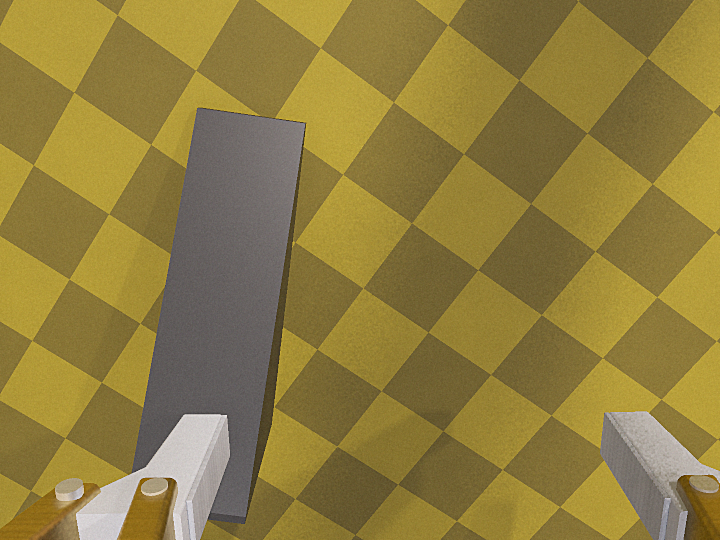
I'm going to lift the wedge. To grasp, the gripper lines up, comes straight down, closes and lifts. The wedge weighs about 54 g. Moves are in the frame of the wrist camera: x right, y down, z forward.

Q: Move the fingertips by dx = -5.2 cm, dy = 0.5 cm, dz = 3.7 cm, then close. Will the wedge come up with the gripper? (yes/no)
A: yes

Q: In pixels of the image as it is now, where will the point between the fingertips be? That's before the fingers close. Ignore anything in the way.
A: (219, 417)

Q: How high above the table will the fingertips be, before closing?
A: 1.1 cm

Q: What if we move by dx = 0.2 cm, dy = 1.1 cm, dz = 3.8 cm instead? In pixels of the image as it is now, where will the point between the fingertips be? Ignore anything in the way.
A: (411, 437)

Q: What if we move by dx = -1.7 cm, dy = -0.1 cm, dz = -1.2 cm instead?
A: (335, 442)

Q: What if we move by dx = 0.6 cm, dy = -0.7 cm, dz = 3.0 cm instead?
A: (426, 379)
